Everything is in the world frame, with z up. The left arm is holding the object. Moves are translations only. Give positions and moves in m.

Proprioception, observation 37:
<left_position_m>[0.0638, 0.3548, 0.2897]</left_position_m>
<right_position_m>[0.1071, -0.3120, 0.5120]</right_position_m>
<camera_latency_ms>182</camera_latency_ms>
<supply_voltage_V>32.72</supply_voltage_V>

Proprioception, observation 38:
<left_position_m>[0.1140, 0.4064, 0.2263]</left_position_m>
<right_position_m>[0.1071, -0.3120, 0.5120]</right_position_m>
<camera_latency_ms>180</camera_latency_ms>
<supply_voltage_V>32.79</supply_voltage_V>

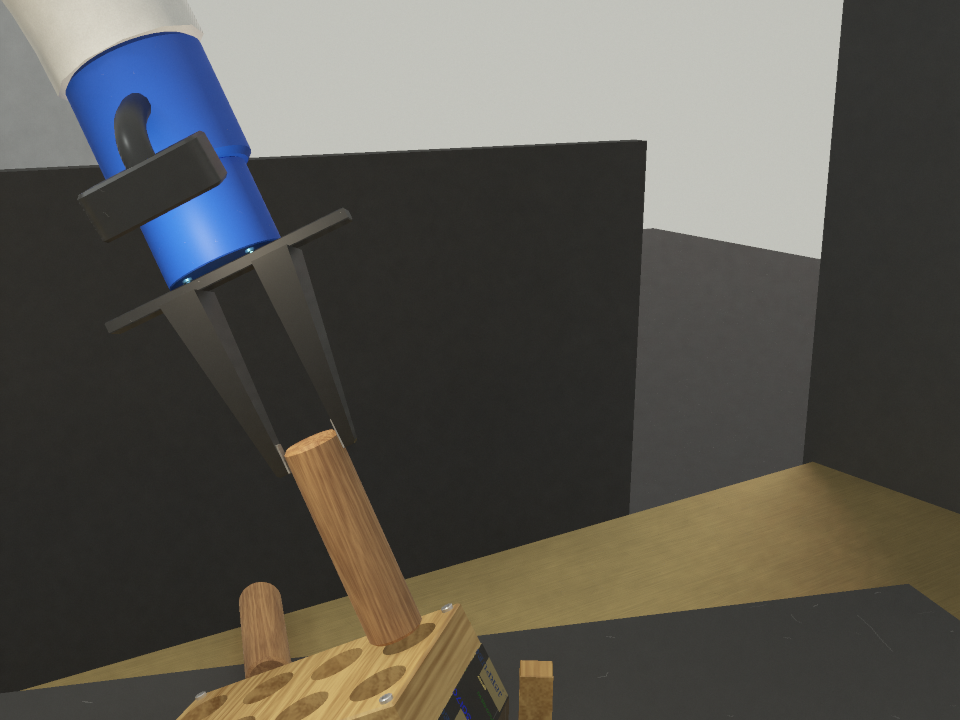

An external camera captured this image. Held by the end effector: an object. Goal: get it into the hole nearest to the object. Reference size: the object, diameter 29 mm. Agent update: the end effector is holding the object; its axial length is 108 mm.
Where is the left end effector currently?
[0.1140, 0.4064, 0.2263]

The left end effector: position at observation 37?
[0.0638, 0.3548, 0.2897]

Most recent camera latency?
180 ms

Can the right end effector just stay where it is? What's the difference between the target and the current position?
[0.0000, 0.0000, 0.0000]
